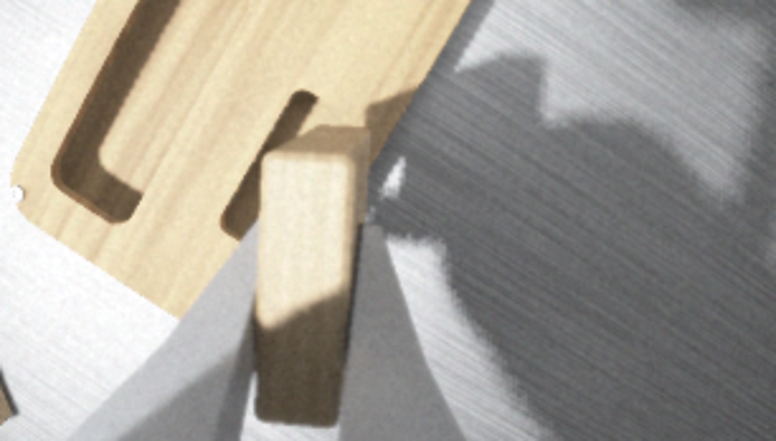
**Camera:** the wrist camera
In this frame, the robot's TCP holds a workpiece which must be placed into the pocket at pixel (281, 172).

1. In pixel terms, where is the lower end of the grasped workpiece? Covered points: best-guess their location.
(337, 214)

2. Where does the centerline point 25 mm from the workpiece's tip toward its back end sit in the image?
(328, 237)

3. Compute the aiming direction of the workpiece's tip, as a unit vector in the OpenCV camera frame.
[0.11, -0.11, 0.99]

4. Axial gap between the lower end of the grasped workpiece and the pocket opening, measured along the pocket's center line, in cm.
Unclear from nearly end-on: probably 2.4 to 4.5 cm. A look from the side would settle it.

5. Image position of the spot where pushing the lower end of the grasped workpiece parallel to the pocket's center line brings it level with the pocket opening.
(345, 196)

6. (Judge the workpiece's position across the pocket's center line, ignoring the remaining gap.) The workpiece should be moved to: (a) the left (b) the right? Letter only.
a

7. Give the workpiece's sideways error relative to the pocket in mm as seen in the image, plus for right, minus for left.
+17 mm

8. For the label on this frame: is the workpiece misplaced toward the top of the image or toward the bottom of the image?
Bottom

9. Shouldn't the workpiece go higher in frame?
Yes

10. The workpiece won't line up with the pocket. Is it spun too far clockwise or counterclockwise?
It's spun 28° too far counterclockwise.

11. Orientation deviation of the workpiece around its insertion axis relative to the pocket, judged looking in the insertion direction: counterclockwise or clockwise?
counterclockwise
